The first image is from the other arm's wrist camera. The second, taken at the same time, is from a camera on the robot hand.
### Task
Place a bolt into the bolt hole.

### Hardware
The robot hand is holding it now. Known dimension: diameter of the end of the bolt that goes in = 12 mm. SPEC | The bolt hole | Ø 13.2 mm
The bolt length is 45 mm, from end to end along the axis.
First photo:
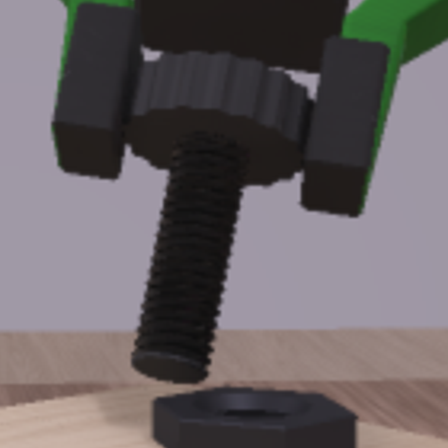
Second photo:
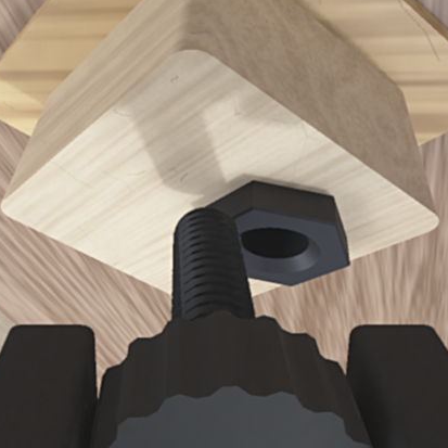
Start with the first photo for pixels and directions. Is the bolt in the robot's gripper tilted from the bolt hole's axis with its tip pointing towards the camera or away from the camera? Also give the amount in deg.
Towards, 28°
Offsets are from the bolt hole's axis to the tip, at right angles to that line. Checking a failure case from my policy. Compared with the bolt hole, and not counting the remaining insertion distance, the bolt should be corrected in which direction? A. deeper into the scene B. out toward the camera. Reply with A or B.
B
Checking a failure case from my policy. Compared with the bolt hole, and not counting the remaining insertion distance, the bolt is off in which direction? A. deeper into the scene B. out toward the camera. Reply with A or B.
A
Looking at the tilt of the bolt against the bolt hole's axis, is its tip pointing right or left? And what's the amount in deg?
Left, 9°
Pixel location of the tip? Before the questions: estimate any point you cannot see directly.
[168, 371]
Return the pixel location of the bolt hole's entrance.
[253, 405]
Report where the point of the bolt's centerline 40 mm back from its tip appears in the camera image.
[217, 126]
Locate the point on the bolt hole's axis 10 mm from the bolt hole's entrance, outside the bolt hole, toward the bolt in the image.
[255, 336]
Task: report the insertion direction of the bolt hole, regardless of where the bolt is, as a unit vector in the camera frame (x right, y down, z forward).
[-0.01, 0.98, 0.19]
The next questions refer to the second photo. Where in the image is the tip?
[205, 235]
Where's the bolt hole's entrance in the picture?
[274, 251]
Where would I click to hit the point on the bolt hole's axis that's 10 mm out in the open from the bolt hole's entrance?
[274, 305]
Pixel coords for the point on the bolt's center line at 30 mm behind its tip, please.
[218, 376]
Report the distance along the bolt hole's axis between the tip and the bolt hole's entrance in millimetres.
3 mm
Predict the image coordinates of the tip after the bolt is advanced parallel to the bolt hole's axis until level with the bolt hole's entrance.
[207, 220]
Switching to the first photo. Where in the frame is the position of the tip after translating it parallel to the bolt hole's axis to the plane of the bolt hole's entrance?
[168, 390]
